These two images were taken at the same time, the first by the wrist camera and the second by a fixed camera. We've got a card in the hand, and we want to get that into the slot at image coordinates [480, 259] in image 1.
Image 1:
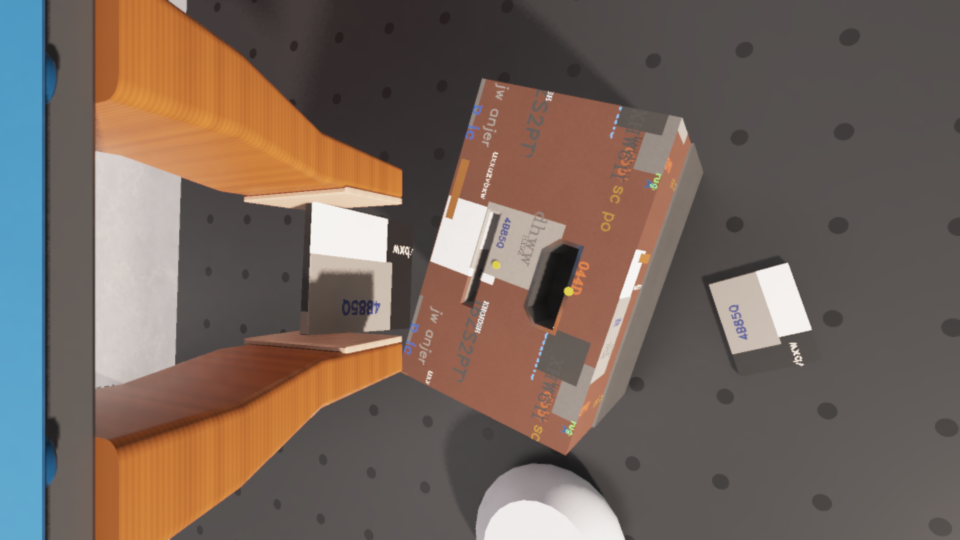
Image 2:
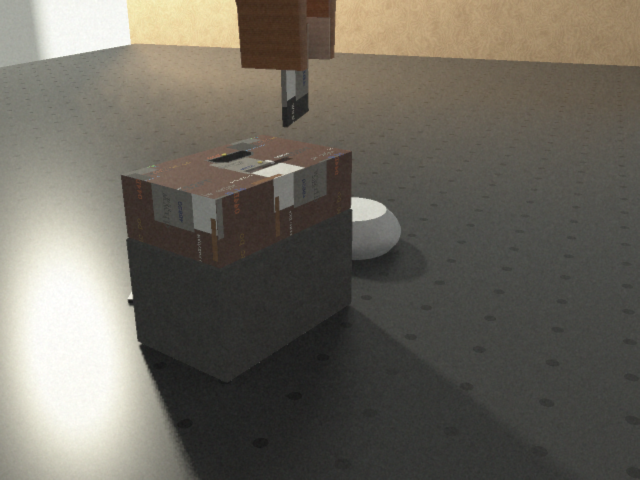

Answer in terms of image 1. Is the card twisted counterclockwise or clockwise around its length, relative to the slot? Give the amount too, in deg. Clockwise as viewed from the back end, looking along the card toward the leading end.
19 degrees counterclockwise

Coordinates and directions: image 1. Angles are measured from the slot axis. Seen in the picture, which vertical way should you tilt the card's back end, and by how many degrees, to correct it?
Down, 4°

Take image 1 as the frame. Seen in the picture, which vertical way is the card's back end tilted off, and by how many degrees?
Up, 4°

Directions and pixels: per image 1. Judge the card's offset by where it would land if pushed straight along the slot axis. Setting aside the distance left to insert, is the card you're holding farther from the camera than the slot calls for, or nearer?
Farther

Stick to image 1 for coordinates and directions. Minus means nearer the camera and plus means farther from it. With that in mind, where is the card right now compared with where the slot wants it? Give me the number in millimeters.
+10 mm

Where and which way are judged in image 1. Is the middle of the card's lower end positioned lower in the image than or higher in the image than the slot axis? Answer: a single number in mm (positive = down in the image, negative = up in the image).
4

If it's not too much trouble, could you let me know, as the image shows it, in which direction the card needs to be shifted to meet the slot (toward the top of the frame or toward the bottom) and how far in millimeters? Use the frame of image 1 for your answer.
Toward the top of the frame, 4 mm

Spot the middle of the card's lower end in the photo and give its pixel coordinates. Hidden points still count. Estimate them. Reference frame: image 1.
(408, 276)

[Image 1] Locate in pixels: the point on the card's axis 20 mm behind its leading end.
(350, 271)

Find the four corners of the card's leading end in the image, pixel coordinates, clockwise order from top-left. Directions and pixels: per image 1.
(406, 226), (413, 225), (410, 328), (402, 328)

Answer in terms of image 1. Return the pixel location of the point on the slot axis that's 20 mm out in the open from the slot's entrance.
(441, 257)

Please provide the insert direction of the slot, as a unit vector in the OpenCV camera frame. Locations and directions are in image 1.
[0.44, 0.00, 0.90]

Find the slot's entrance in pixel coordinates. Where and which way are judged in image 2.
(269, 164)

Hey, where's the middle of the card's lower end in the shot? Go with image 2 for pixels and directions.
(296, 119)

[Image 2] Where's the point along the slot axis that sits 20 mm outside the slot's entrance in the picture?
(267, 114)

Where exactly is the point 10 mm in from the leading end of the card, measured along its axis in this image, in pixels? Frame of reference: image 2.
(295, 93)

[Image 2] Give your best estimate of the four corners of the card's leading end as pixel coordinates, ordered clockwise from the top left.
(282, 127), (303, 111), (308, 111), (287, 127)

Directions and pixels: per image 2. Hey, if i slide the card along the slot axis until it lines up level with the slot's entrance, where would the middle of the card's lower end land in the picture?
(296, 164)

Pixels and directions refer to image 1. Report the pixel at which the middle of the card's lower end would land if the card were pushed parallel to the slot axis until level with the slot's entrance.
(446, 276)

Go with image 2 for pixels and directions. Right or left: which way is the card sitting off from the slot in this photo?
right

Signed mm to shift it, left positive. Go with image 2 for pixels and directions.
11 mm
